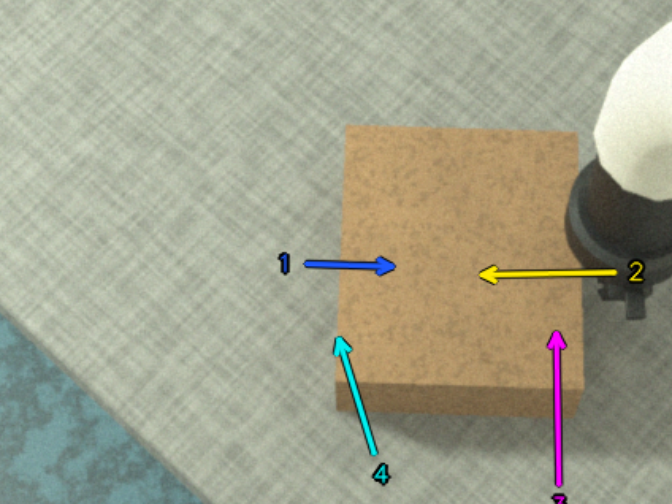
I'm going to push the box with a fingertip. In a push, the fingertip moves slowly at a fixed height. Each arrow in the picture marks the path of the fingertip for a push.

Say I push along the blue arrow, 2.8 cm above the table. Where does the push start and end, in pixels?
From (306, 263) to (391, 266)

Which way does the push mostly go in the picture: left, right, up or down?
right

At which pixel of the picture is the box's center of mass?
(458, 269)

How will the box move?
It slides along with almost no turn.
